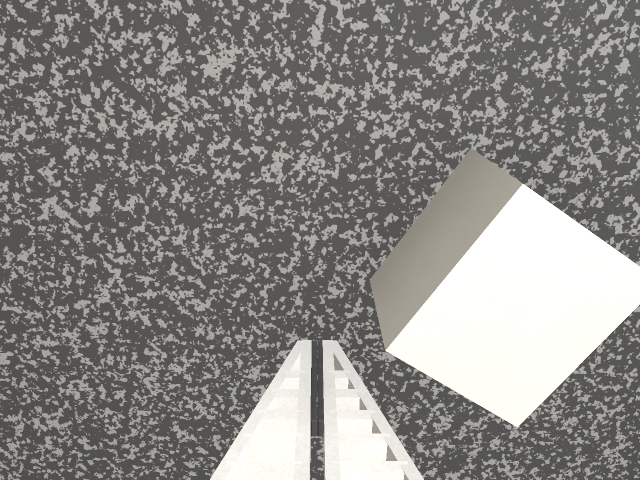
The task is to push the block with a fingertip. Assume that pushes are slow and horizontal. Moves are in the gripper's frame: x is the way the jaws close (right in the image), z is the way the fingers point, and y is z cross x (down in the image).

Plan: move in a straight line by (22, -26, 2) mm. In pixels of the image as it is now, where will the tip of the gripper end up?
(392, 269)

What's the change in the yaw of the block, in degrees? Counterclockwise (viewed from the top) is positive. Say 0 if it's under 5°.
-13

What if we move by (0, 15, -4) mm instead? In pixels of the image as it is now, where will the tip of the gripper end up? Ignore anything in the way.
(317, 394)

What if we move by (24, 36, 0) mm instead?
(389, 433)
